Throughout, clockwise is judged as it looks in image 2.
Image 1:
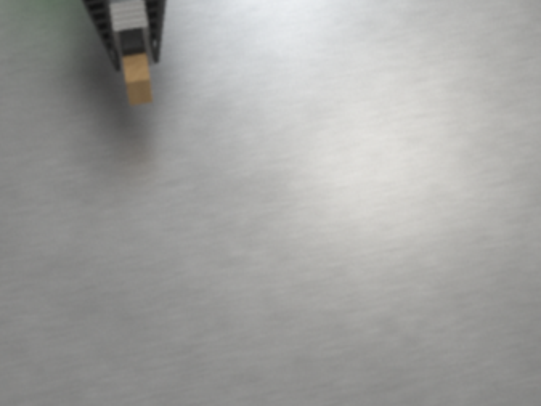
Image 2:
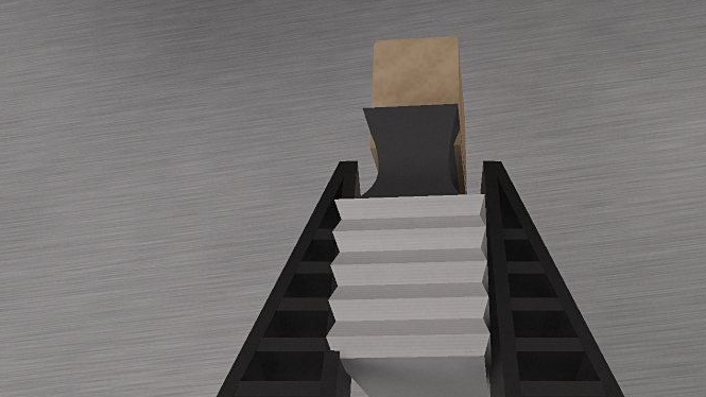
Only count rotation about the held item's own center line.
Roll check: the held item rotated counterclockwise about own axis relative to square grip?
yes
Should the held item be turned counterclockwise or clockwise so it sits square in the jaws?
clockwise
